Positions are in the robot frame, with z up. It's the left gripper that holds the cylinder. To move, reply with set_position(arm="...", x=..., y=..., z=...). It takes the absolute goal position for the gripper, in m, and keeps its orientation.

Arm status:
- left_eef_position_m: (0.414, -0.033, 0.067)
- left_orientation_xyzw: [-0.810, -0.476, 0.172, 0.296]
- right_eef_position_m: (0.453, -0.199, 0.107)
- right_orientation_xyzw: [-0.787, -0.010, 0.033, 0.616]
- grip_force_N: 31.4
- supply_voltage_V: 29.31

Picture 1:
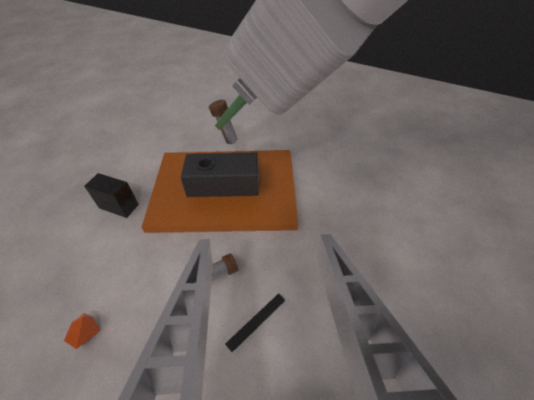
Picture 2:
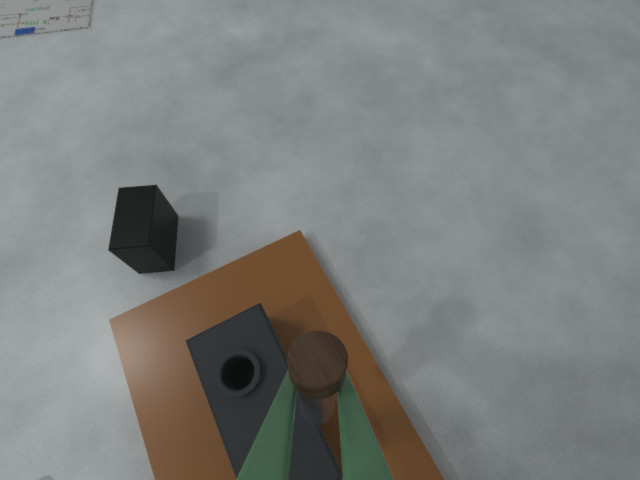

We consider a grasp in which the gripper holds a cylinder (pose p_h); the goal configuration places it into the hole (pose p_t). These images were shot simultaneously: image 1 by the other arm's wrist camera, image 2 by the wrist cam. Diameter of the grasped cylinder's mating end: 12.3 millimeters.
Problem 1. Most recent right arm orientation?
[-0.787, -0.010, 0.033, 0.616]
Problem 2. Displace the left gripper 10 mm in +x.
set_position(arm="left", x=0.424, y=-0.033, z=0.067)
